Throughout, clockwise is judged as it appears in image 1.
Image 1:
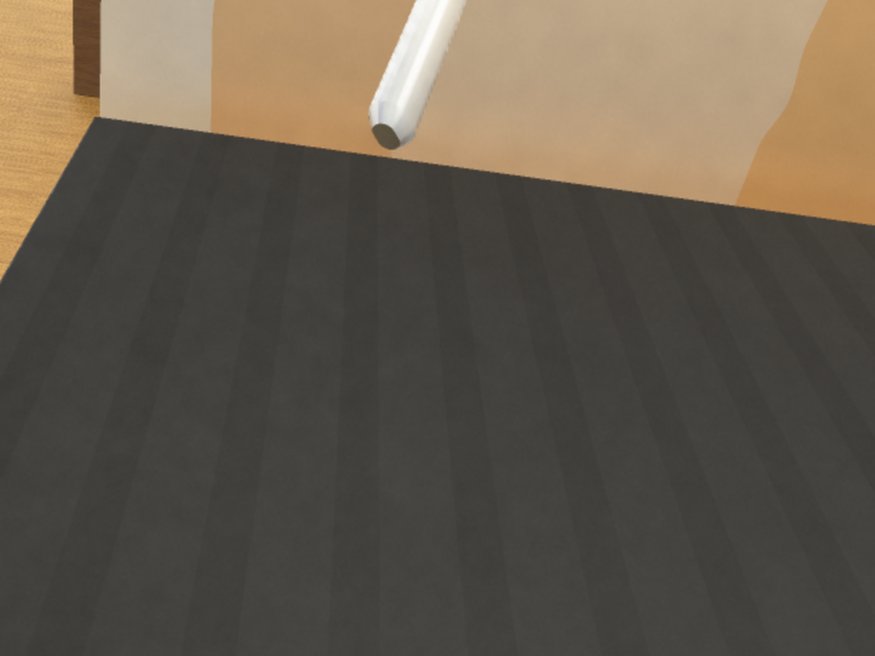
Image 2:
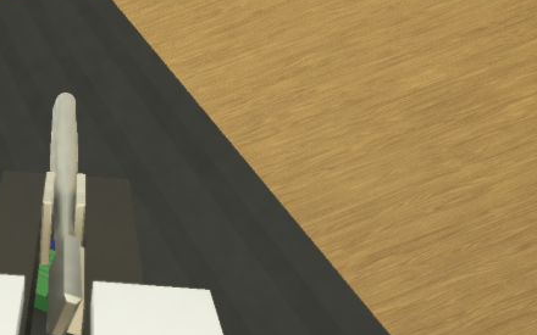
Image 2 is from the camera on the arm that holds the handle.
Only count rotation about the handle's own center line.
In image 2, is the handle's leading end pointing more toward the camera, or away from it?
away

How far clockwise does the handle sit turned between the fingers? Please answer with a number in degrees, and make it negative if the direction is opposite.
-16
